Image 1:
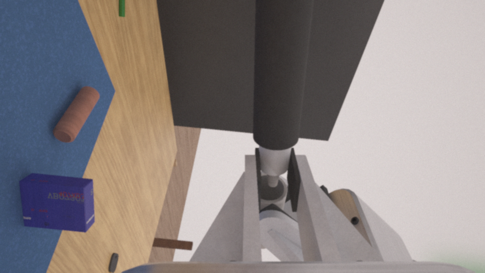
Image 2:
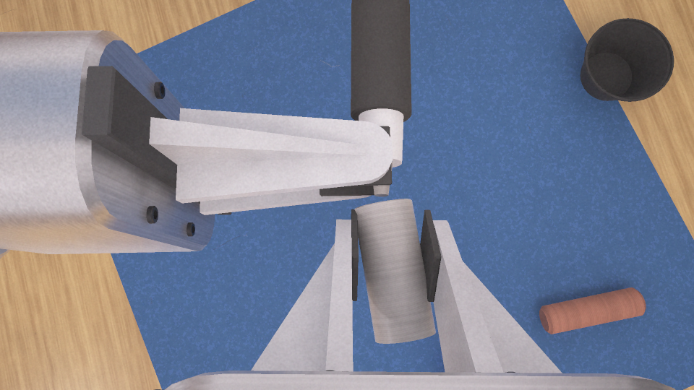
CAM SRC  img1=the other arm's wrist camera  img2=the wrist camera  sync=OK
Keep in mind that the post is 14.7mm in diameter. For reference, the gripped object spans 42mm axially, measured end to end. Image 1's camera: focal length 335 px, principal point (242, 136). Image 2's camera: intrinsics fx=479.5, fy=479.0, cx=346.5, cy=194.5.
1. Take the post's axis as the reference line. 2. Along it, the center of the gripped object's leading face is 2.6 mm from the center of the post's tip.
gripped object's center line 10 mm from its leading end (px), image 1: (266, 199)
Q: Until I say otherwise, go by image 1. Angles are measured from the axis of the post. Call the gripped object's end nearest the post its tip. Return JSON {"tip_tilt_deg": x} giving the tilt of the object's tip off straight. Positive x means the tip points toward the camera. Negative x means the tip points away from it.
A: {"tip_tilt_deg": 9}
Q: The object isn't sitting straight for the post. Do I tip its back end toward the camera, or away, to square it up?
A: Toward
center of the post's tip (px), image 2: (381, 195)
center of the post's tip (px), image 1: (272, 184)
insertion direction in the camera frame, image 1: [0.00, -0.84, -0.54]
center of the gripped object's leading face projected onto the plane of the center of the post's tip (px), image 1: (268, 183)
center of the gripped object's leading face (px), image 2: (382, 204)
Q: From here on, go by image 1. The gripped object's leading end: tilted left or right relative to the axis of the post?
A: right
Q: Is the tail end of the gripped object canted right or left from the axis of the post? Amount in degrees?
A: 4° left
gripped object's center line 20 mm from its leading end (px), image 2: (393, 266)
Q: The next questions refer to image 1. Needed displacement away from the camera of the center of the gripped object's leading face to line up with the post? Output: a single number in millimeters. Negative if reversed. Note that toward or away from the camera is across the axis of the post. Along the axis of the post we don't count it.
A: -0.3
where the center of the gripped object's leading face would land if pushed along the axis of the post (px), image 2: (382, 196)
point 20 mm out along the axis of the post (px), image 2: (381, 258)
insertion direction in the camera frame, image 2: [0.01, -0.98, 0.19]
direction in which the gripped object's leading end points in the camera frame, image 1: [0.05, -0.74, -0.67]
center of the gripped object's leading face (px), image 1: (268, 187)
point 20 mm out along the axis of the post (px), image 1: (270, 213)
